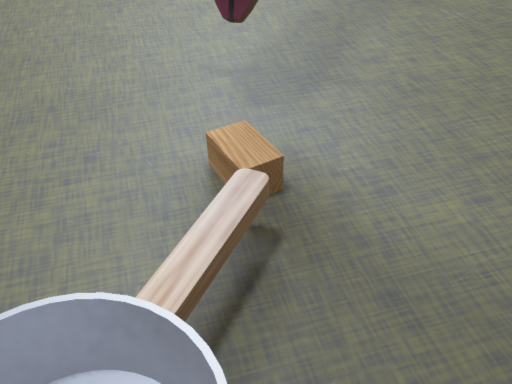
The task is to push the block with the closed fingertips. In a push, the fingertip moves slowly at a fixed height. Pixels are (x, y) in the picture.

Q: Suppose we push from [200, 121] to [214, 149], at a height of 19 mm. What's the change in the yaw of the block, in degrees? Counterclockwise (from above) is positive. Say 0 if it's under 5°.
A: 14
